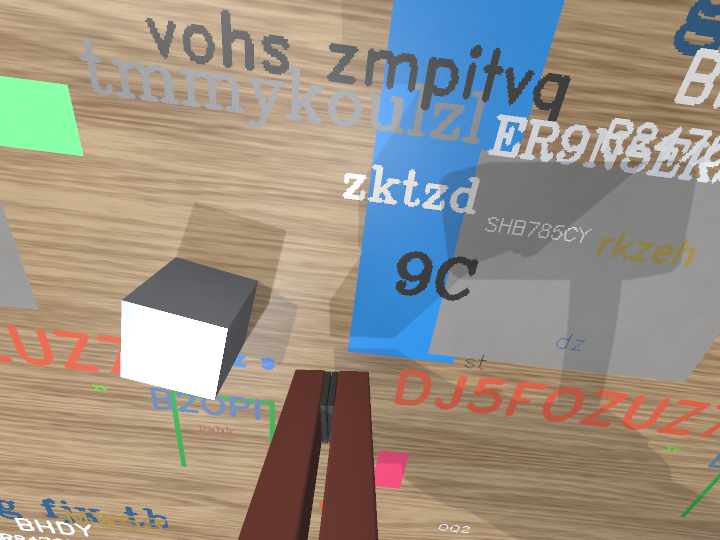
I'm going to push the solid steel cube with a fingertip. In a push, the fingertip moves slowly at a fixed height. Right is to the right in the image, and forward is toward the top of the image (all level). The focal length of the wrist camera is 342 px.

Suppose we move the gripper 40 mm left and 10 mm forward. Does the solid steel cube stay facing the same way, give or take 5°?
No

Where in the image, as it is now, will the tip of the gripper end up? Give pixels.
(203, 362)

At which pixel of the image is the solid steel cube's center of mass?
(194, 325)

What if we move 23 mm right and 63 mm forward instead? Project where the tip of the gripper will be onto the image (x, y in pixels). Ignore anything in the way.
(419, 194)

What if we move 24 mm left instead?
(257, 387)

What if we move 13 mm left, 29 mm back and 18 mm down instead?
(308, 408)
